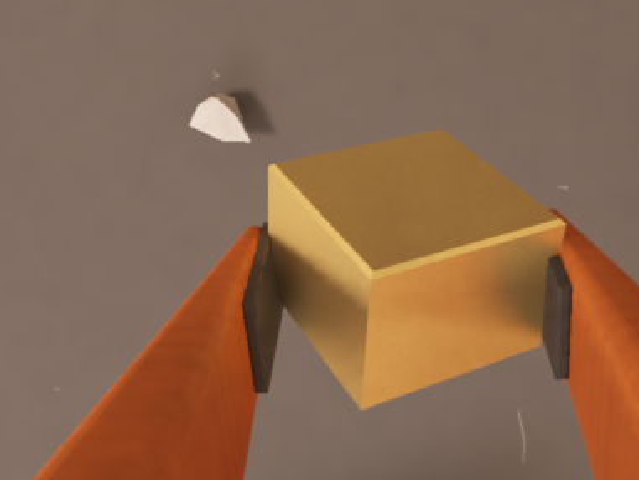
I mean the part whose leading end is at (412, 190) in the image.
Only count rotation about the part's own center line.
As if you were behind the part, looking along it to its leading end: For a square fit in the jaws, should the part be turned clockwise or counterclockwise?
Counterclockwise
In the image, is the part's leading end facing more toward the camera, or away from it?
Toward
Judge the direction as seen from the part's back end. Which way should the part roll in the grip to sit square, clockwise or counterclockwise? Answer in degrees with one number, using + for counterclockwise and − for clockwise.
29
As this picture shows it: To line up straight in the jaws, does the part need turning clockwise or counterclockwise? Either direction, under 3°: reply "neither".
Clockwise
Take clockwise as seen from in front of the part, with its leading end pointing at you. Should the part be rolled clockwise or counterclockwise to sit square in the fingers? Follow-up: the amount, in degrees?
29° clockwise
